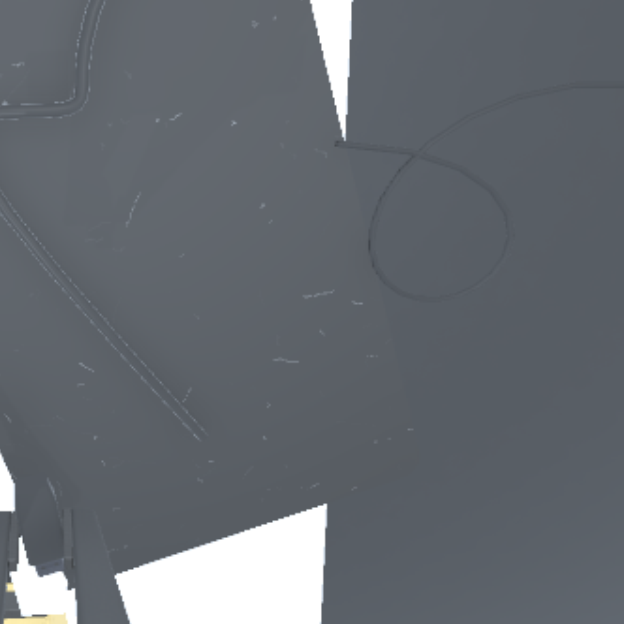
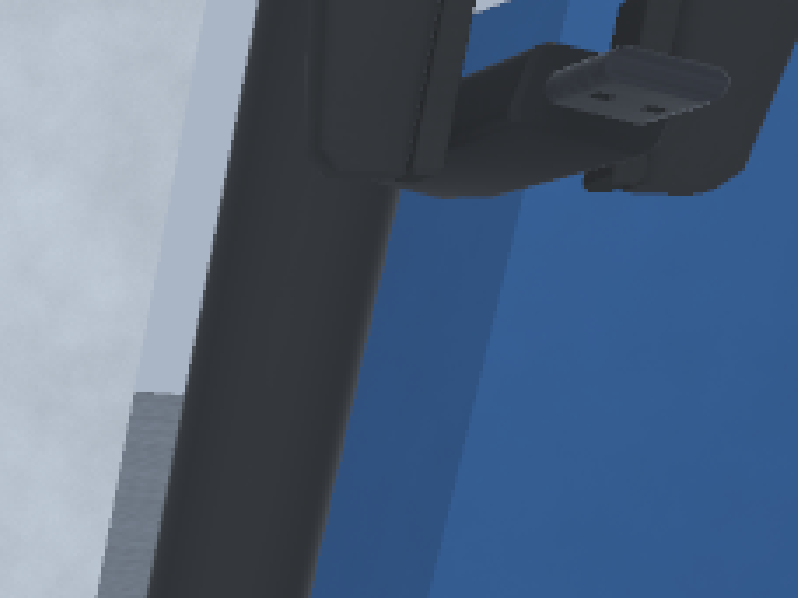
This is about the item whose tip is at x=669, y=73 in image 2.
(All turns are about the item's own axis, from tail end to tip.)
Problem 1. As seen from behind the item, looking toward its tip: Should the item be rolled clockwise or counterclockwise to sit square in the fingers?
clockwise

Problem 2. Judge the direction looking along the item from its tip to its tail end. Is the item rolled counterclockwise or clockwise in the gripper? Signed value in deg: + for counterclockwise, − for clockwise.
-10

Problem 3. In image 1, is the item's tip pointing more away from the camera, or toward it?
away

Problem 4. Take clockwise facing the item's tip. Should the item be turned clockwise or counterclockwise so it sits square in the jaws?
counterclockwise

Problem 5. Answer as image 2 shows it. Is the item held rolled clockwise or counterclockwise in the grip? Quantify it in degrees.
clockwise, 10°
